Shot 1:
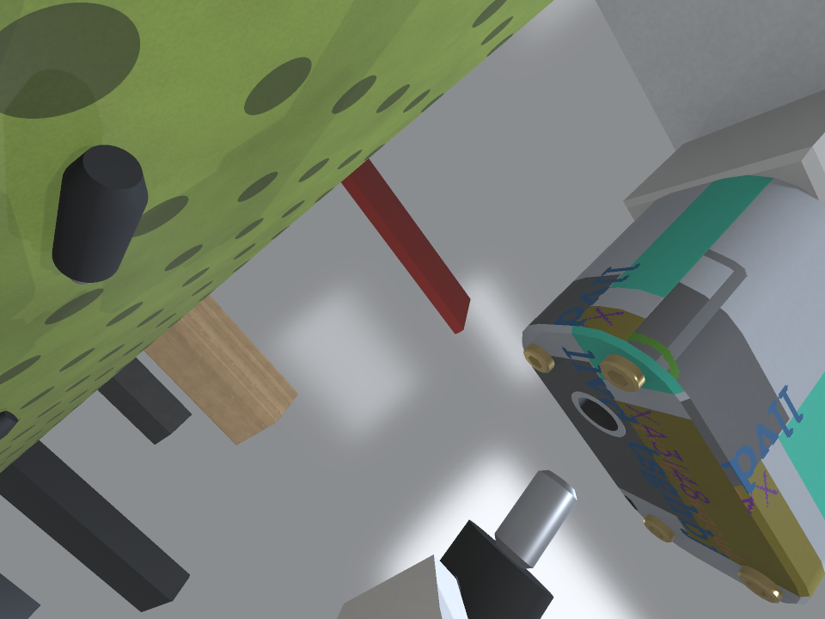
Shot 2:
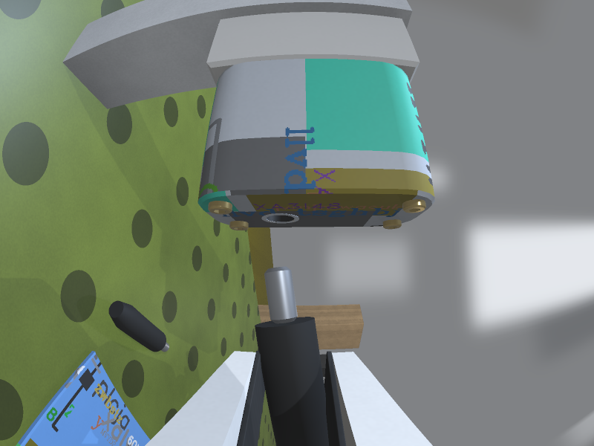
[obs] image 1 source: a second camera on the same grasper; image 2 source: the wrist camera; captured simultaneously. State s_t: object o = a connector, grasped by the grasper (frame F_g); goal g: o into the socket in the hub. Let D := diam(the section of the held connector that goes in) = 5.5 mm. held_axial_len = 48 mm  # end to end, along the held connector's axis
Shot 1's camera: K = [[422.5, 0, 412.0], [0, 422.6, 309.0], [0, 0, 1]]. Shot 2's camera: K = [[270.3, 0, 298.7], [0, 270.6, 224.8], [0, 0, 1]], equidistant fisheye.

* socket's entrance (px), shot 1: [597, 414]
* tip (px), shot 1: [560, 480]
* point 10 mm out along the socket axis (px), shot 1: [551, 466]
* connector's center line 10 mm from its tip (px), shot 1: [514, 549]
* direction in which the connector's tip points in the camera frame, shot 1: [0.64, -0.74, 0.22]
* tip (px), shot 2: [277, 268]
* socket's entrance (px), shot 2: [280, 218]
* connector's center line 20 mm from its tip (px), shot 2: [291, 364]
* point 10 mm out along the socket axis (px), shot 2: [279, 263]
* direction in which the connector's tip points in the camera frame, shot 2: [-0.14, -0.96, 0.23]
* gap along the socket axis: 11.1 mm
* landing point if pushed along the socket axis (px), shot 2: [277, 214]
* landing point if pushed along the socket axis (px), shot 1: [614, 418]
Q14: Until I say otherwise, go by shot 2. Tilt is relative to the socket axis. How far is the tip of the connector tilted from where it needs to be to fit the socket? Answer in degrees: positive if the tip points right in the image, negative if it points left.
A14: -8.0°
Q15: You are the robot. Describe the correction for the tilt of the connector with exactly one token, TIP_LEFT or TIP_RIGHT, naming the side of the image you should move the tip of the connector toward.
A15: TIP_RIGHT
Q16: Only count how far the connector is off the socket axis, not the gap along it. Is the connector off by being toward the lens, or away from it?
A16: Toward the lens, 3.1 mm.
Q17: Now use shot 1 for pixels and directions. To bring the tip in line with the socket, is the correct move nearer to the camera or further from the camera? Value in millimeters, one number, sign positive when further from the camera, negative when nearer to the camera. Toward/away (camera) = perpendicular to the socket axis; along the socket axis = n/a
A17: 2.5
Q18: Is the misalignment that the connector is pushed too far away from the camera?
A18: No
